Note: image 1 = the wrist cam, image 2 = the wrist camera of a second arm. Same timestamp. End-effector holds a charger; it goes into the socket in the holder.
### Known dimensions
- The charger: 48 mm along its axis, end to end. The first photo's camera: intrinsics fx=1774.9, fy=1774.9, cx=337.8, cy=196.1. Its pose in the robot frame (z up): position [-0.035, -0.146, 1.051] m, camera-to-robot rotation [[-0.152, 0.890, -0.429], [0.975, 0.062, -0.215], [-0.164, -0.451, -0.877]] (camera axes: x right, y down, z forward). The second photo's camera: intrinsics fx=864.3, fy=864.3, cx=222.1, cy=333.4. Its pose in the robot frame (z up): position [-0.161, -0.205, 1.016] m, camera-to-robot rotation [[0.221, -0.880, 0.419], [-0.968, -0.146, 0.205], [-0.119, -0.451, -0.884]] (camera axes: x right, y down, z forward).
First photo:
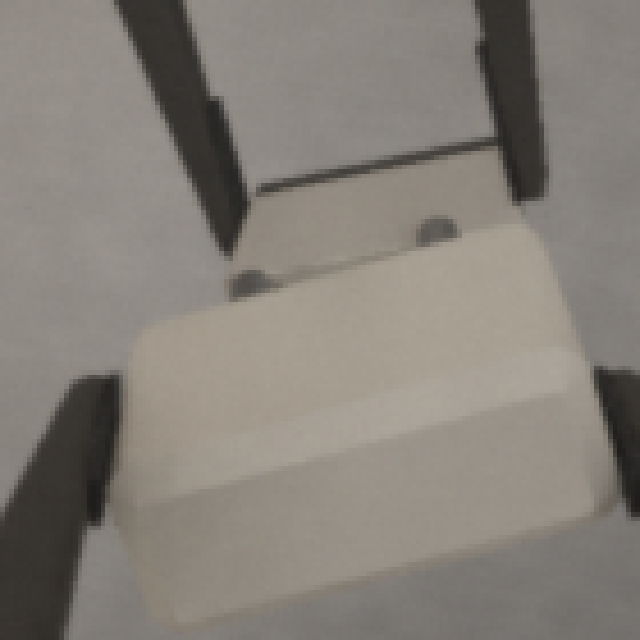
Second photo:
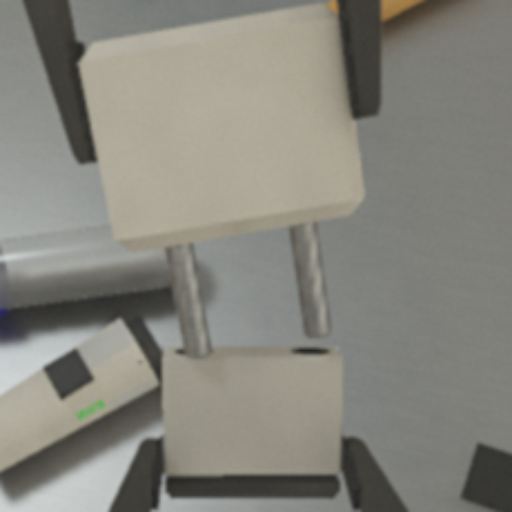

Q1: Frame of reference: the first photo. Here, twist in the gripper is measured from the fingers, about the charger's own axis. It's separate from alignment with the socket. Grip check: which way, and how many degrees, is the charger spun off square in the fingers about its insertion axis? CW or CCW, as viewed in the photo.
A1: CCW 17°

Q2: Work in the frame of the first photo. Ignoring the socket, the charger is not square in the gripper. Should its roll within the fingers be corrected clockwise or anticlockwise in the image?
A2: Clockwise

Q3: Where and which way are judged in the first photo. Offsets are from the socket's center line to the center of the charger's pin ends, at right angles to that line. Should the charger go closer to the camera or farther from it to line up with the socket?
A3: Farther

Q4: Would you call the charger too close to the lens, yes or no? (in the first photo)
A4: Yes

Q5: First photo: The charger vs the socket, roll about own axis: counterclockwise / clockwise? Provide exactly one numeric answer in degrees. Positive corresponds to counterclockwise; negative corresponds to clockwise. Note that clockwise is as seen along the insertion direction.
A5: +1

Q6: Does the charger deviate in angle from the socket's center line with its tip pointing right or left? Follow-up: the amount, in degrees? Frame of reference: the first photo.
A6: 7 deg left

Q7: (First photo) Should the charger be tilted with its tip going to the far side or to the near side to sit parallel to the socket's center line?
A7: Near side

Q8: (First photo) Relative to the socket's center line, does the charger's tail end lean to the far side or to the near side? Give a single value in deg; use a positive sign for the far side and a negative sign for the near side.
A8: -7
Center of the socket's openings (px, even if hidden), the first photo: (369, 296)
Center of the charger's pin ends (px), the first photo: (345, 261)
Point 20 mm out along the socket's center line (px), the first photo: (347, 404)
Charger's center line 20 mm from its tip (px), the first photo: (352, 348)
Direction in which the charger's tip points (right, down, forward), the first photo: [-0.03, -0.35, 0.94]
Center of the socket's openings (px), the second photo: (252, 351)
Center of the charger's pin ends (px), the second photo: (258, 345)
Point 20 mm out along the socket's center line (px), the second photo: (252, 227)
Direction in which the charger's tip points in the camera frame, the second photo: [0.17, 0.96, 0.24]
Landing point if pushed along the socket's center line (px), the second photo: (258, 357)
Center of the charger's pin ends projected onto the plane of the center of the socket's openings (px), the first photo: (347, 252)

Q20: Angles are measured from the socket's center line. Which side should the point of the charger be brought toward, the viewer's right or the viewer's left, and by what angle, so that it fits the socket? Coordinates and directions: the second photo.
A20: The viewer's left, 9°

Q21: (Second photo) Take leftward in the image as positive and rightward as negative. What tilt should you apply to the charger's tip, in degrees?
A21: 9°
